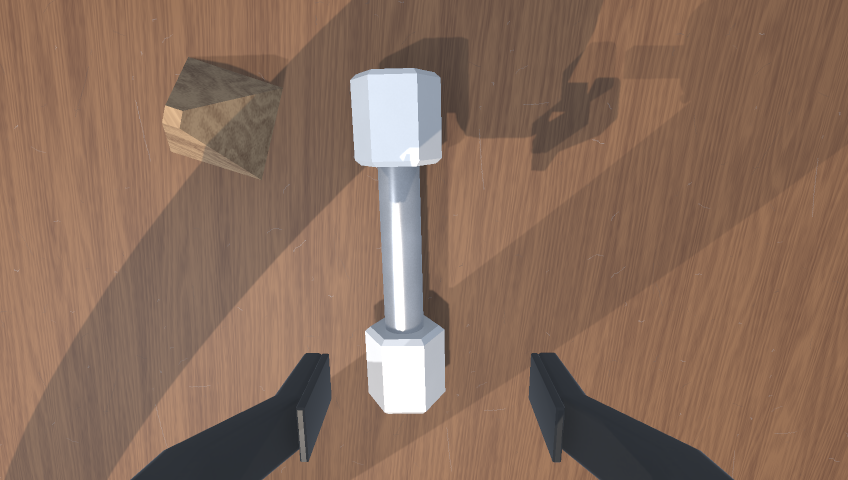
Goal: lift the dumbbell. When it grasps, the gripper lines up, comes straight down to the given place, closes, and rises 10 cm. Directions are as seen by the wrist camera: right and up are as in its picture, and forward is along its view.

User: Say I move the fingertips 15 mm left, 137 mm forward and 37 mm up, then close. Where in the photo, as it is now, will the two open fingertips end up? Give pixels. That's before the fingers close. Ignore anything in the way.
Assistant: [351, 252] and [454, 252]

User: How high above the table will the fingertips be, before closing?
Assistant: 6 mm

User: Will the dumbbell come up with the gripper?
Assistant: Yes

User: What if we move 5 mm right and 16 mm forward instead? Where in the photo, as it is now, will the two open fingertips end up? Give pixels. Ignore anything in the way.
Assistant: [354, 362] and [533, 362]

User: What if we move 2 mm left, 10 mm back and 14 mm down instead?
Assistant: [318, 431] and [531, 431]
